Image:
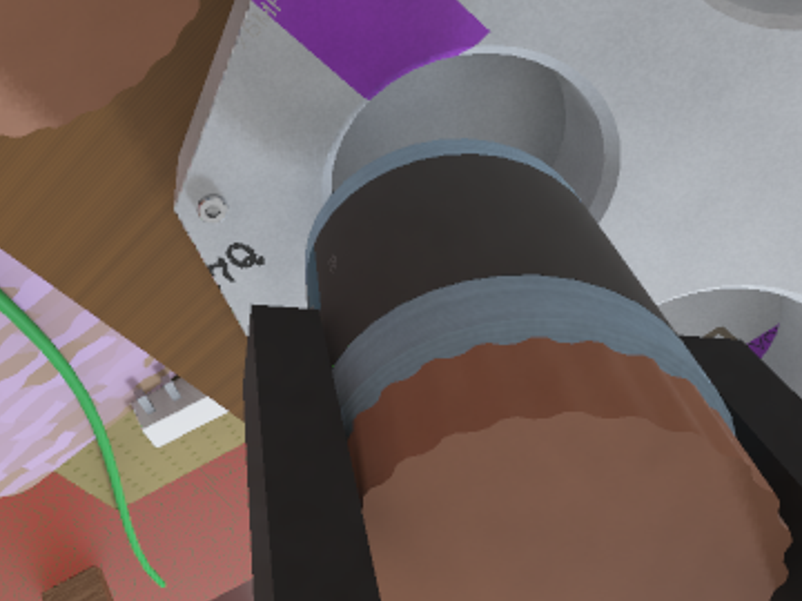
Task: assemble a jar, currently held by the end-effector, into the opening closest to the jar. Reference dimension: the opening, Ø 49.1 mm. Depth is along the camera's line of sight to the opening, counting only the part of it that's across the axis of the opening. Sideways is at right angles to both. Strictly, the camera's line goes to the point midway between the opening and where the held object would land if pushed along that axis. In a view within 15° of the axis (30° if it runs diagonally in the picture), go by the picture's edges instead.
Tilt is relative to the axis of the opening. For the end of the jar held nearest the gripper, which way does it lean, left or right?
left
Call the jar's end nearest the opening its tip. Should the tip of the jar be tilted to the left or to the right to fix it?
The tip should be tilted to the left.
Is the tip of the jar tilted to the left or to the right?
The tip is tilted to the right.
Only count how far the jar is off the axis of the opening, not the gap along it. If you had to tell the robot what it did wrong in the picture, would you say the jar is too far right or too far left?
I'd say it's too far left.
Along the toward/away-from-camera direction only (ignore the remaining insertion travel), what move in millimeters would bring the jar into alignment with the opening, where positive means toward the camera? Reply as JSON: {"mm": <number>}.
{"mm": 3}
